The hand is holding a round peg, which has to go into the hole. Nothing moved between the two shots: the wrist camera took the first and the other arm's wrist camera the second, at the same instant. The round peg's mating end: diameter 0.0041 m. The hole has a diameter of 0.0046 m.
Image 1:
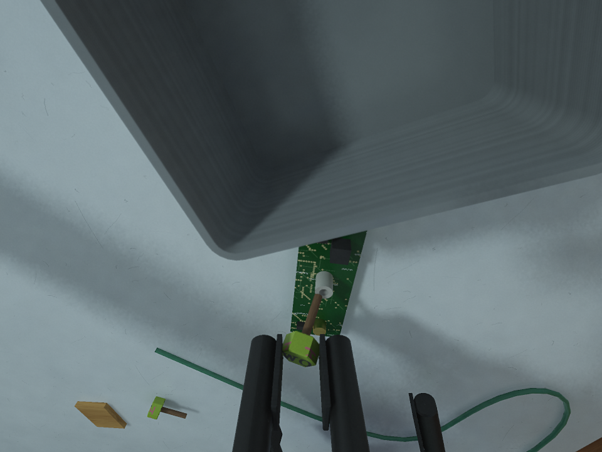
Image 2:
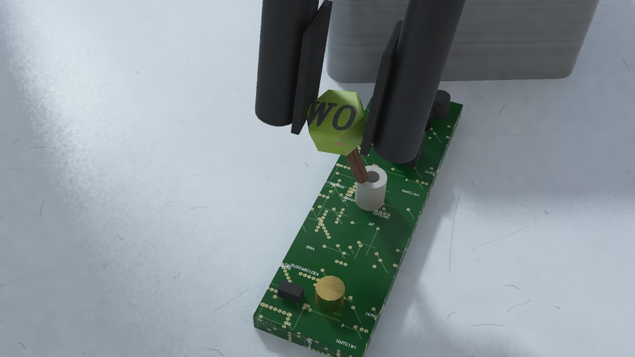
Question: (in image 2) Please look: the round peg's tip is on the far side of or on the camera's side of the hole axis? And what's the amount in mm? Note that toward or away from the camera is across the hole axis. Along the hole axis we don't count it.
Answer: Camera's side, 1 mm
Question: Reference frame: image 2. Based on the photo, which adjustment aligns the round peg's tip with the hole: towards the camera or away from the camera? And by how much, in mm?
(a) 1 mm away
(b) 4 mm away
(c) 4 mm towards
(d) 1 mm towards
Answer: a
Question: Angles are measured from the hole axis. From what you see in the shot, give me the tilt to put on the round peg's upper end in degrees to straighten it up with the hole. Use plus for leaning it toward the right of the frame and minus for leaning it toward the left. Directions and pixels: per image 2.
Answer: 16°
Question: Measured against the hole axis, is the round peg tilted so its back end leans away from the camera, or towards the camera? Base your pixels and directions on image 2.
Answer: Towards
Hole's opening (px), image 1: (323, 292)
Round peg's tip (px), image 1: (318, 296)
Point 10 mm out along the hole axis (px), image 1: (323, 308)
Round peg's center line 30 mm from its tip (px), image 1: (298, 355)
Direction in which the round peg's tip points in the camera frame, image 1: [0.32, -0.70, 0.63]
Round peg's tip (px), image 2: (361, 177)
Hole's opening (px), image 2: (372, 176)
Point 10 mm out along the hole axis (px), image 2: (374, 153)
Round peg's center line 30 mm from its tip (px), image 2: (335, 115)
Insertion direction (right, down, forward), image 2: [-0.01, 0.66, 0.75]
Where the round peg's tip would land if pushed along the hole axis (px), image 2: (361, 179)
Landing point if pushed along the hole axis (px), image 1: (318, 294)
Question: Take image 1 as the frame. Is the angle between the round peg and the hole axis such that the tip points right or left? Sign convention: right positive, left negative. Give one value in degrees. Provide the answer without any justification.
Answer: 14
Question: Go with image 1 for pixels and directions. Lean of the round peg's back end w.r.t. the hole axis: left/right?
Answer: Left
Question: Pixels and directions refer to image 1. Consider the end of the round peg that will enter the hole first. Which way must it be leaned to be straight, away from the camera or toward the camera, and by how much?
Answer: Away from the camera, 13°
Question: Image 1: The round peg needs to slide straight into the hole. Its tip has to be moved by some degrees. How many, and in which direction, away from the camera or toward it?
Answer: 13 degrees, away from the camera.
